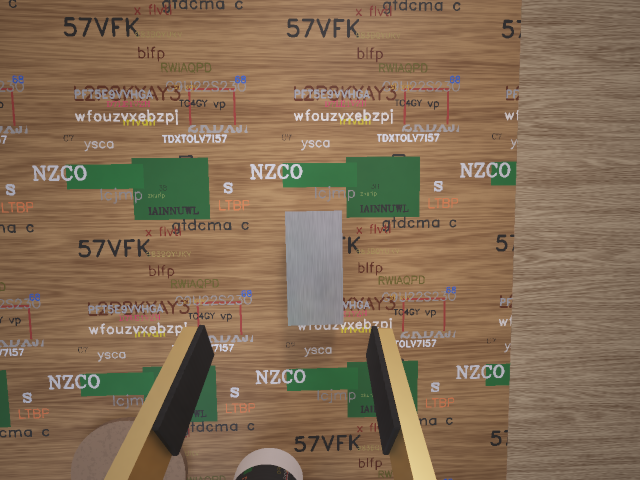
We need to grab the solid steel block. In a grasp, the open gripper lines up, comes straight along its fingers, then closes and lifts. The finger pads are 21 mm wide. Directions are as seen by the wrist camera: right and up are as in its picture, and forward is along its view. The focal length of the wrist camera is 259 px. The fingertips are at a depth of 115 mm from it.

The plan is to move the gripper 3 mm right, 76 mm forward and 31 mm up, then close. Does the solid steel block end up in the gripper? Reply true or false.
true

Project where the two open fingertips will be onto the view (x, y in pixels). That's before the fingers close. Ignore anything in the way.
(257, 257) and (352, 258)

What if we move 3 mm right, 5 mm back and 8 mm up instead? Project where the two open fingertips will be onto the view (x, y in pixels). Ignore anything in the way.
(211, 326) and (377, 327)

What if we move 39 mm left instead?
(121, 339) and (280, 340)

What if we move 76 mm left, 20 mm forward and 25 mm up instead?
(81, 276) and (217, 277)

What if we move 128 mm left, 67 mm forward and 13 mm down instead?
(67, 322) and (169, 322)

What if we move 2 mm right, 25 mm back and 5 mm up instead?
(185, 352) and (387, 353)

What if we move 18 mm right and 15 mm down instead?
(250, 374) and (408, 374)

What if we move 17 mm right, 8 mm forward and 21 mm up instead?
(254, 289) and (402, 290)

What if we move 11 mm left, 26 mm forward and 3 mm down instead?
(210, 327) and (339, 328)
